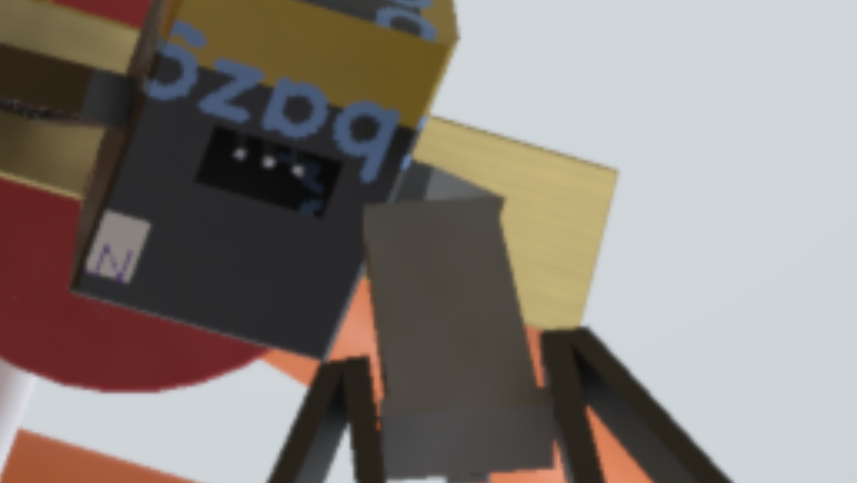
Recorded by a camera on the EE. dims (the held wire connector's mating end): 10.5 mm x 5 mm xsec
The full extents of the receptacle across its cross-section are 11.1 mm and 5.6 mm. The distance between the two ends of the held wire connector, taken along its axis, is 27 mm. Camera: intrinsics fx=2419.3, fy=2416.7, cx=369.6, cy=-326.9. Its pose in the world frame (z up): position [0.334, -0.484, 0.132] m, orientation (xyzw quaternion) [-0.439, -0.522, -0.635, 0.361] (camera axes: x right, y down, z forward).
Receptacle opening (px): (269,172)
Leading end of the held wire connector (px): (429,225)
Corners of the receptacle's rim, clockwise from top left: (215,124), (344,162), (322,218), (193,181)
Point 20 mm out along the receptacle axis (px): (268,316)
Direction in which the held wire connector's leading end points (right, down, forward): [-0.08, -0.35, 0.93]
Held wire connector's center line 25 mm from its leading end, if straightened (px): (450,422)
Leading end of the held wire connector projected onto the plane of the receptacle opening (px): (425,185)
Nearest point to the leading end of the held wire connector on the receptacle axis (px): (268,212)
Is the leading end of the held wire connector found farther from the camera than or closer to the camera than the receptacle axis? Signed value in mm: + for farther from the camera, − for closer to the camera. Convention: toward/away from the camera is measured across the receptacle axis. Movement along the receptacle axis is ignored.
2.0
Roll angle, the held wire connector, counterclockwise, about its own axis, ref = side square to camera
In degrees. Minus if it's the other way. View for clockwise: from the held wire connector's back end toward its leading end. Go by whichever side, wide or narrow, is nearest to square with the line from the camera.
-7
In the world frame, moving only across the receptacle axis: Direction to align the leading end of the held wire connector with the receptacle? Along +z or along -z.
-z
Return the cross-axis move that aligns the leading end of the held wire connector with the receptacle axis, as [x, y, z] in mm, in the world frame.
[3.2, -0.7, -12.4]
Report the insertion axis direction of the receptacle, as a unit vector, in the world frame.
[-0.13, 0.99, -0.09]
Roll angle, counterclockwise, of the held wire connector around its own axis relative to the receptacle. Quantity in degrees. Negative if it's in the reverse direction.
21
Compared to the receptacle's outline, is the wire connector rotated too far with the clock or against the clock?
against
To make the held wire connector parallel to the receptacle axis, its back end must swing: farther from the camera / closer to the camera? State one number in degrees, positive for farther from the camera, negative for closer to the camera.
-1
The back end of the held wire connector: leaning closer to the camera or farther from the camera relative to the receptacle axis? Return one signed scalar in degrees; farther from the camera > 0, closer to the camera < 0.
1
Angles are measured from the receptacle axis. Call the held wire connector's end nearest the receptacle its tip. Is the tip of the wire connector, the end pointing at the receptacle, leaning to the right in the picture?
No
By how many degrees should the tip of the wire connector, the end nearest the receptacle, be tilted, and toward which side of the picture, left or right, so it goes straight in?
2° to the right
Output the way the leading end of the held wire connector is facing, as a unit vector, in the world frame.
[-0.12, 0.98, -0.13]
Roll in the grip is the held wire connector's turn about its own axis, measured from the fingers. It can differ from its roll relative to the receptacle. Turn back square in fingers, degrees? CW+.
-4°
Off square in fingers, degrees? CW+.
+4°
